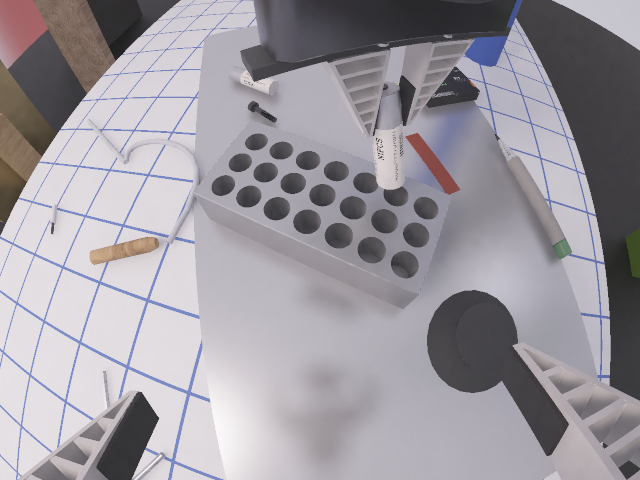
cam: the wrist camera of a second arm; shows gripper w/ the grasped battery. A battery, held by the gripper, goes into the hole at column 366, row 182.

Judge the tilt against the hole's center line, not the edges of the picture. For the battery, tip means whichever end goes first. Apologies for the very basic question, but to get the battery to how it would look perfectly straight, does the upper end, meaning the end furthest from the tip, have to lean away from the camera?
No

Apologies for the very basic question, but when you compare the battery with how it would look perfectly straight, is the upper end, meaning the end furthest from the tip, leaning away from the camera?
Yes

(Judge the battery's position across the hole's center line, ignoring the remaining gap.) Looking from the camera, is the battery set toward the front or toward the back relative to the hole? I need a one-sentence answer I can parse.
It is set toward the front.

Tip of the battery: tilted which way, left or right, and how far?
15° to the right

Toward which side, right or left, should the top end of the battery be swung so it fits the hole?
right

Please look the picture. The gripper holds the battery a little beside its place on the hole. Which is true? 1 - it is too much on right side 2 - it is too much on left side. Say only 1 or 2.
1

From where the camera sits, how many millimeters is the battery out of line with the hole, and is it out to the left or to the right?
16.0 mm, to the right
